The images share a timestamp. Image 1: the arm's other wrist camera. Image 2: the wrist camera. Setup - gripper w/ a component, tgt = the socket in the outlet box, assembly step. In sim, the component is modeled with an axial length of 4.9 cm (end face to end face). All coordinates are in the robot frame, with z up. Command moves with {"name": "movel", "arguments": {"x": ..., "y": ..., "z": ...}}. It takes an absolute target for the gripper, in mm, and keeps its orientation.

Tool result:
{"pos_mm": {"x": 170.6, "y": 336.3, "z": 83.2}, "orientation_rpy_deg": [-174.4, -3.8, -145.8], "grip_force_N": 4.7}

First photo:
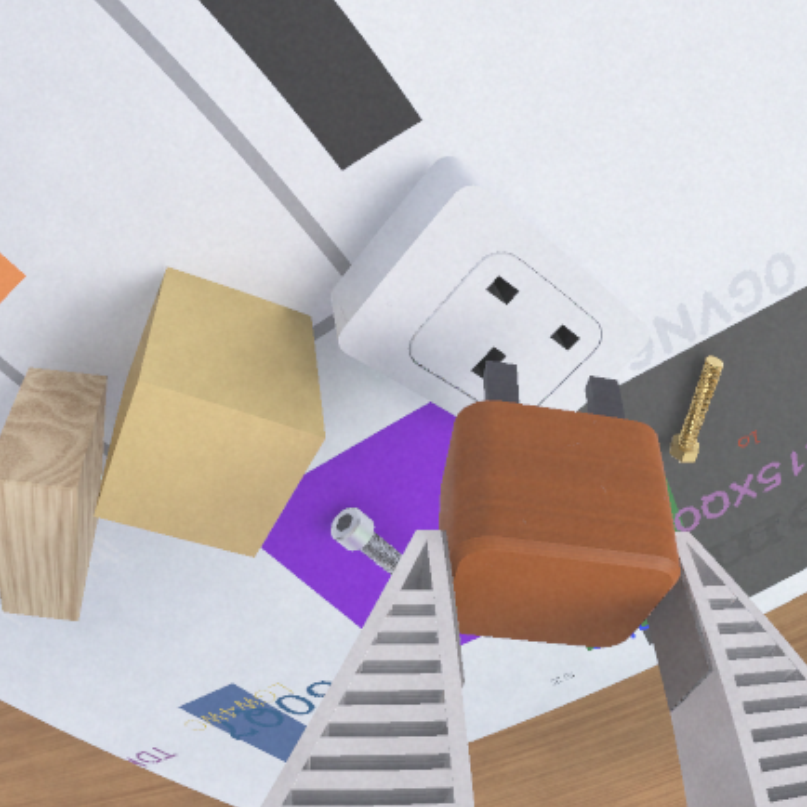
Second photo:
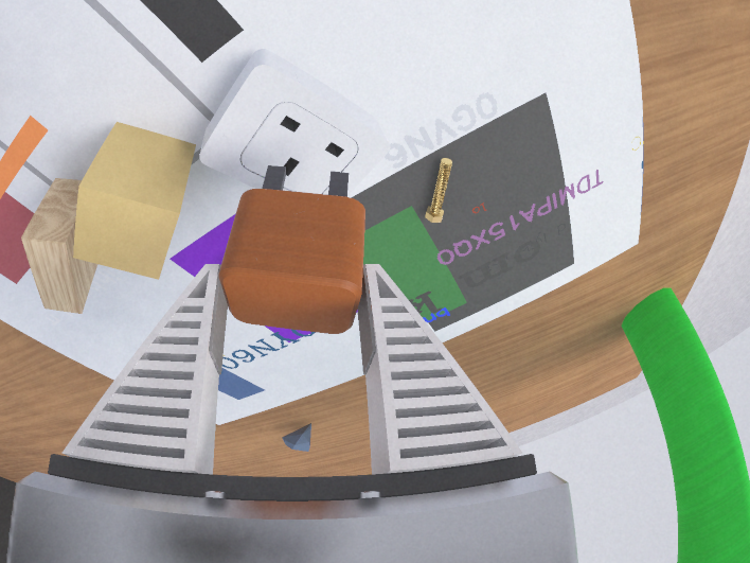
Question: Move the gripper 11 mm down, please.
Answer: {"name": "movel", "arguments": {"x": 170.6, "y": 336.3, "z": 72.2}}
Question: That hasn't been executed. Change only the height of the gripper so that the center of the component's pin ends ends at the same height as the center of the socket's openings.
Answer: {"name": "movel", "arguments": {"x": 170.6, "y": 336.3, "z": 59.8}}
